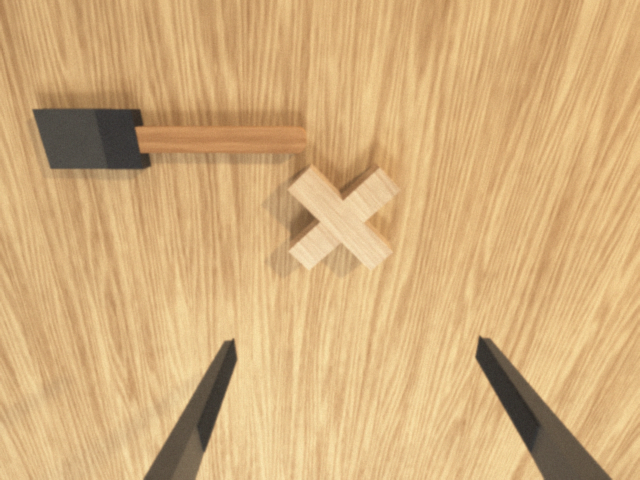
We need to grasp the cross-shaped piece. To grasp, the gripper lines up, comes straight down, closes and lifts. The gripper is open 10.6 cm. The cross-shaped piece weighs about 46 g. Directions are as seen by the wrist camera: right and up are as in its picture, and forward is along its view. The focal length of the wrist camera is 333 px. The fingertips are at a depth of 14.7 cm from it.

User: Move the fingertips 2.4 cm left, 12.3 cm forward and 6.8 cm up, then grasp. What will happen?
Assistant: It's held firmly, and lifts cleanly.

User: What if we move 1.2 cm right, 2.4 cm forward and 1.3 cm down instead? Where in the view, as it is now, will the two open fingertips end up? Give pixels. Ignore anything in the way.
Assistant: (270, 358) and (477, 356)

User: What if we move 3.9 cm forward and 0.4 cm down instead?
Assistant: (252, 332) and (443, 330)

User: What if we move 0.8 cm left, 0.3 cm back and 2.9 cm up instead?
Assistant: (215, 283) and (460, 279)

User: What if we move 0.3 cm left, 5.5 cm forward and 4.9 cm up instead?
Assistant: (253, 239) and (428, 235)
